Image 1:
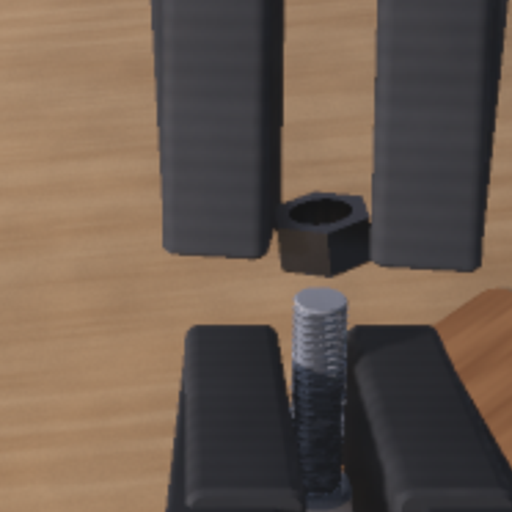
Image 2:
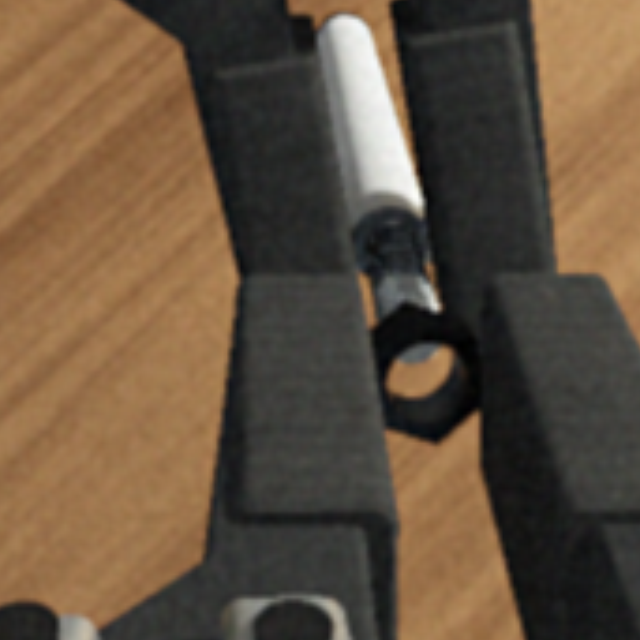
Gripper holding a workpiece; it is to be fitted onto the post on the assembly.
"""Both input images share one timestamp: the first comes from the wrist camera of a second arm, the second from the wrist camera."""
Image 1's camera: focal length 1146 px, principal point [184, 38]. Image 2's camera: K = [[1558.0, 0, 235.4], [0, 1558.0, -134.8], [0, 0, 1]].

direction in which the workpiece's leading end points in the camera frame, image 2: [-0.10, -0.08, 0.99]
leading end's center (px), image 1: [325, 255]
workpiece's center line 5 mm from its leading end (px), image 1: [320, 212]
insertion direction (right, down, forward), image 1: [0.00, 0.97, 0.25]

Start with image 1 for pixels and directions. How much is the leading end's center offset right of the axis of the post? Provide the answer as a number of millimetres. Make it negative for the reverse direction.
0
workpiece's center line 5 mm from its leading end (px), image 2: [426, 382]
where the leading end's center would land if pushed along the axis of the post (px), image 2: [408, 336]
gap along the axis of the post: 5 mm
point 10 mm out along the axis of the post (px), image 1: [323, 211]
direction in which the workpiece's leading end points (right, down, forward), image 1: [0.13, 0.96, 0.25]
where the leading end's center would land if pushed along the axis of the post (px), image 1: [323, 298]
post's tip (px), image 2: [411, 334]
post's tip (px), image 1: [320, 298]
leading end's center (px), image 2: [413, 359]

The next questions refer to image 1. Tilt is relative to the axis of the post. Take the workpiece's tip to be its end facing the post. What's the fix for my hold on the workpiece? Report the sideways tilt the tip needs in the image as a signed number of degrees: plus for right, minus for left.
-7.1°

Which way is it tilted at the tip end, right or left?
right
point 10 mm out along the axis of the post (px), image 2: [423, 383]

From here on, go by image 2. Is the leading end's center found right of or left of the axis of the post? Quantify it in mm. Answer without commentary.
0 mm
